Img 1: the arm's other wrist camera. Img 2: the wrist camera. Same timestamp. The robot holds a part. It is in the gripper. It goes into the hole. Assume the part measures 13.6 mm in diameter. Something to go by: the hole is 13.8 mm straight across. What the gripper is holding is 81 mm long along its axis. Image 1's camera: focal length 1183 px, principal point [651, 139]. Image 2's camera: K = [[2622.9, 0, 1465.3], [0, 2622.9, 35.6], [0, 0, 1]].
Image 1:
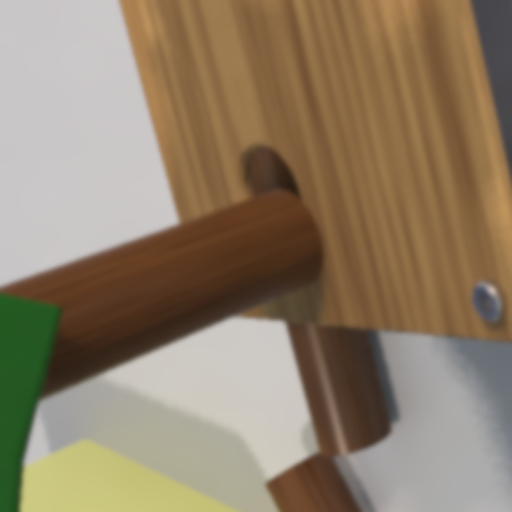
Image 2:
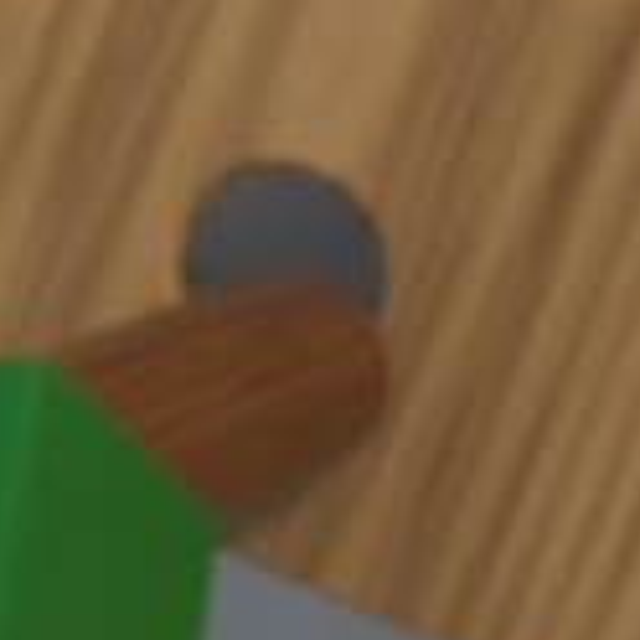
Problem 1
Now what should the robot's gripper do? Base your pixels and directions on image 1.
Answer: Move the part 6 mm toward the top of the picture and 2 mm further from the camera. Then push it straight in.
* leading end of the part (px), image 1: [291, 237]
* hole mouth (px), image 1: [270, 196]
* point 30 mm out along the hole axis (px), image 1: [49, 268]
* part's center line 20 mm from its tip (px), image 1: [155, 290]
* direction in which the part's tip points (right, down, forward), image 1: [0.60, -0.26, 0.76]
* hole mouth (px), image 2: [274, 273]
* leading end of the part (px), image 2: [285, 373]
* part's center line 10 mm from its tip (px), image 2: [213, 406]
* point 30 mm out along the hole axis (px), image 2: [13, 349]
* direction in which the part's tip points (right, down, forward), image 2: [-0.01, -0.07, 1.00]
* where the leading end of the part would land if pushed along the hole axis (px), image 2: [288, 372]
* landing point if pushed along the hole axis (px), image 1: [293, 236]
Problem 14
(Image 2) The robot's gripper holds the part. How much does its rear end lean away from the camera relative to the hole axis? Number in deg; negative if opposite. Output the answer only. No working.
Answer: -0.6
